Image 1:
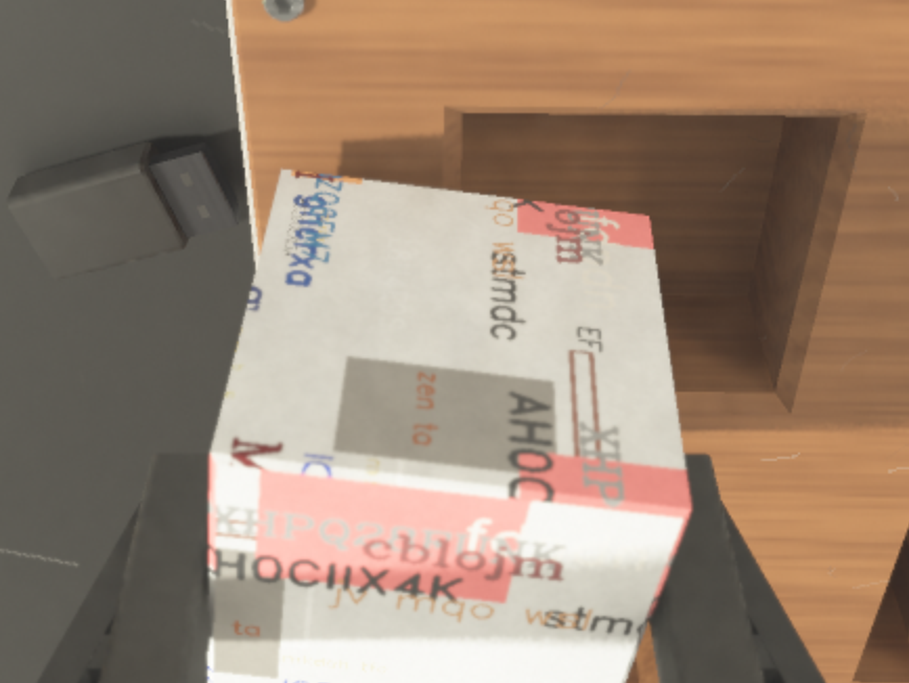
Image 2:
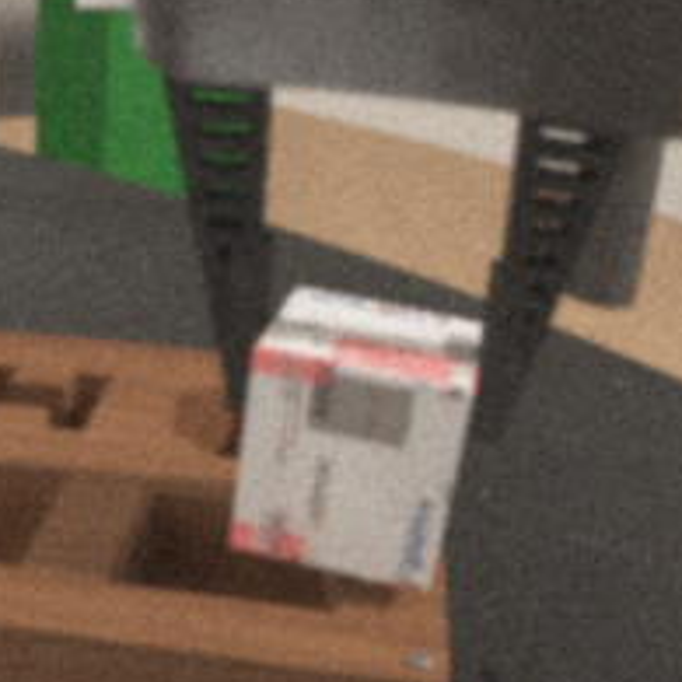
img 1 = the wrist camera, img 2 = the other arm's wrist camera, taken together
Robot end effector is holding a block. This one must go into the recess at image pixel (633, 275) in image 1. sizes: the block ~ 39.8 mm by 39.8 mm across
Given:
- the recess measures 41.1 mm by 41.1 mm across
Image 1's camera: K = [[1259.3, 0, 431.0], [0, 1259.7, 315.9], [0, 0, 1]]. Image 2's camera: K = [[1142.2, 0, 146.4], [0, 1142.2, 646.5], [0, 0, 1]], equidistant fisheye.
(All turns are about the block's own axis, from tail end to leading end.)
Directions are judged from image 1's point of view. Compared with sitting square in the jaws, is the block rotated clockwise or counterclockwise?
Clockwise

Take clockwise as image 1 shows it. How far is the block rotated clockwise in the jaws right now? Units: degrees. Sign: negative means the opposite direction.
7

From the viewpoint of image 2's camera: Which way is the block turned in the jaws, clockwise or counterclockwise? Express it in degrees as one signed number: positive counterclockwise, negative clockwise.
-7

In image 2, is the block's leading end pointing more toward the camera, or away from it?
Away

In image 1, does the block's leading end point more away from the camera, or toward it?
Away
